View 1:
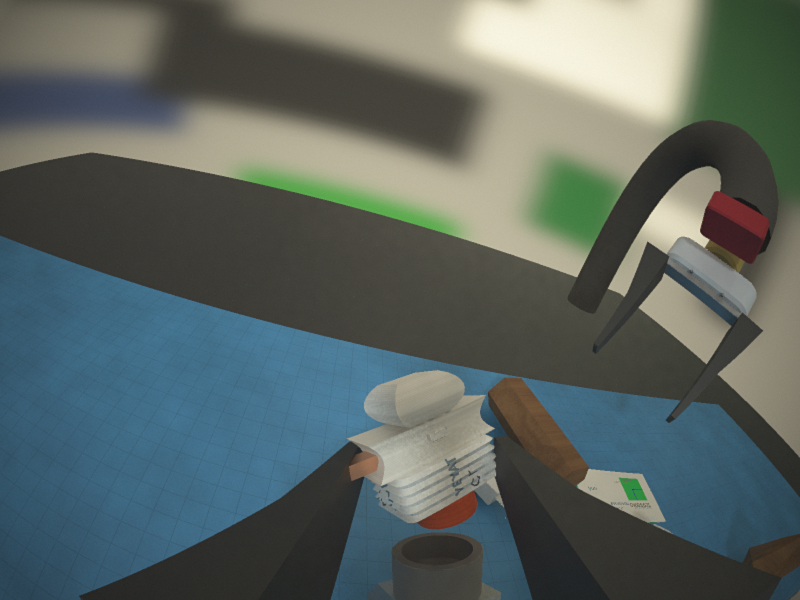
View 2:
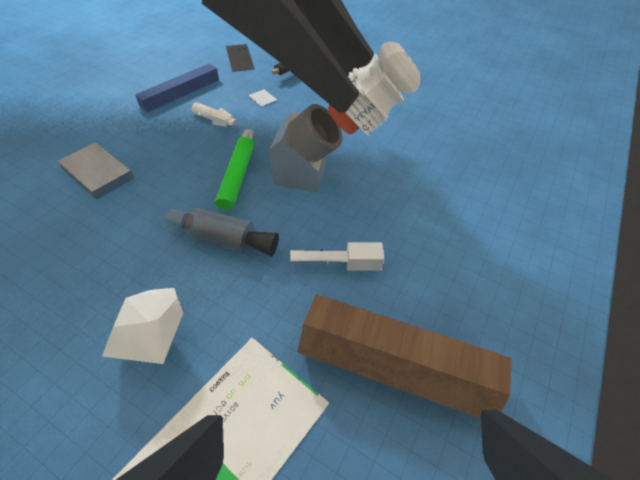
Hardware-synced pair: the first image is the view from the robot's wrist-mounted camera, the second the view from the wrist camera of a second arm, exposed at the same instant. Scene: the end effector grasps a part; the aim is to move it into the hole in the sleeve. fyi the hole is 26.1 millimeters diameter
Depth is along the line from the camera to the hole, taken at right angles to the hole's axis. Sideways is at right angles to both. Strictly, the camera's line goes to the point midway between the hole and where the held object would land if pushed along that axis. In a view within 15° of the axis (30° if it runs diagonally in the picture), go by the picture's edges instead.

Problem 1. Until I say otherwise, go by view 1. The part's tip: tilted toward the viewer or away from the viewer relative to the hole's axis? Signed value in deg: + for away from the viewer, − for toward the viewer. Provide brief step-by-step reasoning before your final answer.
If it were straight, the part would be seen about 69° from end-on
It's seen about 61° from end-on
Its tail end leans 69 - 61 = 8° toward the viewer, so its tip points away from the viewer
Answer: 8
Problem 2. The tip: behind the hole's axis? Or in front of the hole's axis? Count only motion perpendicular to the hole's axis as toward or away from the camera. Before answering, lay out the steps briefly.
View 1: tip at (446, 512), hole at (437, 549)
View 2: tip at (340, 120), hole at (325, 125)
Let g be the gap along the axis, d the offset away from view 1's camera, and s the offset to the right in view 1
s ≈ 3.7 mm
In view 1 it looks 14.0 mm out along the axis: 0.89 g + 0.45 d - 0.01 s = 14.0
In view 2 it looks 2.9 mm across the axis (down is positive): 0.97 d - 0.25 s = 2.9
Solving: g = 13.8 mm, d = 3.9 mm
Answer: Behind
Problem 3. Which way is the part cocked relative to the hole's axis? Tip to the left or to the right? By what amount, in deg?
Right, 14 degrees
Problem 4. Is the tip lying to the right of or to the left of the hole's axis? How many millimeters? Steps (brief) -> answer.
Tip at (446, 512), hole at (437, 549)
Gap along the axis ≈ 13.7 mm
Pushed straight in, it lands at (447, 544)
Its miss has a component of 10.0 px to the right
Scale that way ≈ 2.73 px/mm
Offset = 10.0 / 2.73 = 3.7 mm
Answer: Right, 3.7 mm
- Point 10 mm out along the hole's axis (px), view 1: (436, 525)
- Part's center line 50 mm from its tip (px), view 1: (409, 388)
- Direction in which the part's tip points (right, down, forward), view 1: [0.27, 0.95, -0.13]
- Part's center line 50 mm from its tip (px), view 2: (404, 62)
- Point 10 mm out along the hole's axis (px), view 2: (336, 117)
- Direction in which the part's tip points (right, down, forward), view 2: [-0.72, 0.53, 0.45]
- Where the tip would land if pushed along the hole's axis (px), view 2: (325, 131)
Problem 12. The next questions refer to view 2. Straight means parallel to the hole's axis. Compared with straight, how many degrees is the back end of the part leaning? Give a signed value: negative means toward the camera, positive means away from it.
+15°
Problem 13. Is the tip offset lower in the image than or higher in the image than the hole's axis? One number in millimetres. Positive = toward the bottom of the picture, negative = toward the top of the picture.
2.9
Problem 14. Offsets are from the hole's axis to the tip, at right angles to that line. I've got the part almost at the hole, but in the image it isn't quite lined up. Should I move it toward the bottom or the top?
top
